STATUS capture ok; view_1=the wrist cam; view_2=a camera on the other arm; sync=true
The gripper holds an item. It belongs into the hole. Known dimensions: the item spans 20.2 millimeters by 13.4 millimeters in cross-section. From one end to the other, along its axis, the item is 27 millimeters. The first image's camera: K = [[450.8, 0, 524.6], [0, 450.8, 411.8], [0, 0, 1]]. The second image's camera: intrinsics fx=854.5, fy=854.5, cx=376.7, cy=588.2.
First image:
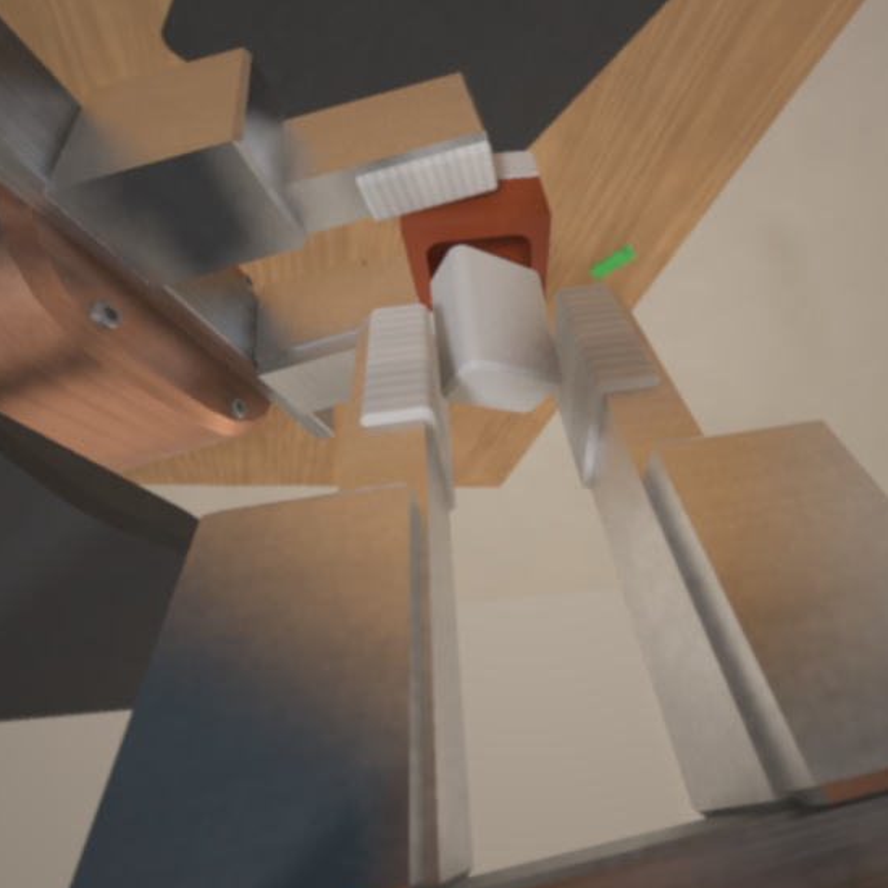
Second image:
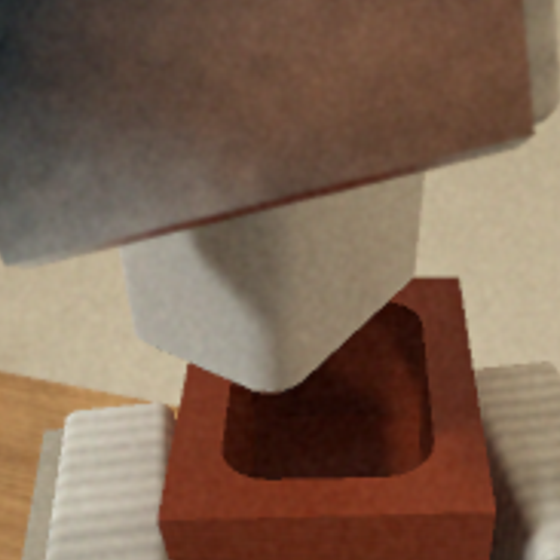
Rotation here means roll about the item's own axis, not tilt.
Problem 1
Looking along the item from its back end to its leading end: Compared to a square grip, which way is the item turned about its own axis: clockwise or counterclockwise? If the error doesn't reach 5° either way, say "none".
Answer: clockwise
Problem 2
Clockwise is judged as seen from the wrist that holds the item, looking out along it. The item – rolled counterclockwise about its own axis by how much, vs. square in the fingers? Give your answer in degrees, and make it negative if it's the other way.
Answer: -31
